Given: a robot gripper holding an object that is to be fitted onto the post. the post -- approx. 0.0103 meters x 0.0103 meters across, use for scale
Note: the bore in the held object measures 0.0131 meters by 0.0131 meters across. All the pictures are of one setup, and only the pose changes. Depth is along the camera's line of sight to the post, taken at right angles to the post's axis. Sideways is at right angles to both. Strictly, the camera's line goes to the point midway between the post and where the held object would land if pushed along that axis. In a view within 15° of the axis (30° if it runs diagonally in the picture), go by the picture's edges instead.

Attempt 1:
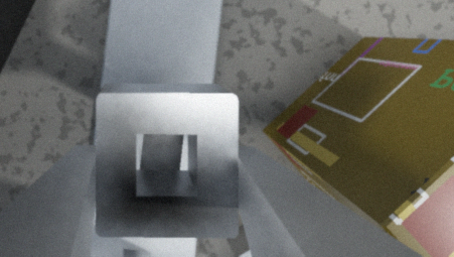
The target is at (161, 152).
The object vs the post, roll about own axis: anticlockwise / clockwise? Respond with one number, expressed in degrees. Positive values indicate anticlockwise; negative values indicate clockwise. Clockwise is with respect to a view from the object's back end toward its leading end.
6

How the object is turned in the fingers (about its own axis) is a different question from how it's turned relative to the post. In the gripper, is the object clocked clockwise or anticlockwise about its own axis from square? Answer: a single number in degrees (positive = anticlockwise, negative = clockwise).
0

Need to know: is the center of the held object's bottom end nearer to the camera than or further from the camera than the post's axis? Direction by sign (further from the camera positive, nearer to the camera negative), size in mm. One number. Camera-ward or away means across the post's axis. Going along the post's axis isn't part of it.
-2.1

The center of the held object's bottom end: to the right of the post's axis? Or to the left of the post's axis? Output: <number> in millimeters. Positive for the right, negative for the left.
0.5

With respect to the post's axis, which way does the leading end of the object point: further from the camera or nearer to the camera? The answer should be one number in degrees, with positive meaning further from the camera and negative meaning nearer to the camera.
0

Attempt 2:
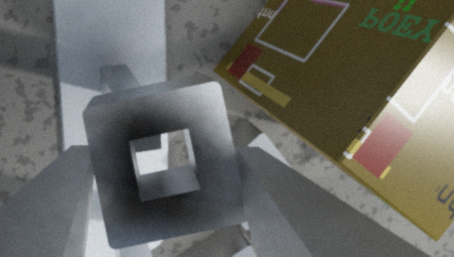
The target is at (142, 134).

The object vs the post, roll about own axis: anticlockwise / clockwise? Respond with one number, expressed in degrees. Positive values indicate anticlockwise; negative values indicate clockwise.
9

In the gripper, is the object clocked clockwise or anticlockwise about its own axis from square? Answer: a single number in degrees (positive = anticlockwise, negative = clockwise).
12

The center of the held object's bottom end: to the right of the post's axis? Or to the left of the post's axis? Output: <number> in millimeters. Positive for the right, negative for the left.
2.7

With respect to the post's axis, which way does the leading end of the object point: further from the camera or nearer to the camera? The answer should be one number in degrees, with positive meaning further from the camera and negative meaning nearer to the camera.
17

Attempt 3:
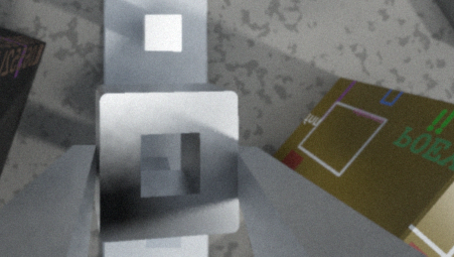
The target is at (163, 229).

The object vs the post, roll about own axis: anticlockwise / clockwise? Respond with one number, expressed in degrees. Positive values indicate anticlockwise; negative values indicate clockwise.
0

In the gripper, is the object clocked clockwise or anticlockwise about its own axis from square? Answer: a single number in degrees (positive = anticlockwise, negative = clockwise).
0

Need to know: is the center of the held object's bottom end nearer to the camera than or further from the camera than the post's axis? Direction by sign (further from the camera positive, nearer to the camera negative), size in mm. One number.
-27.9
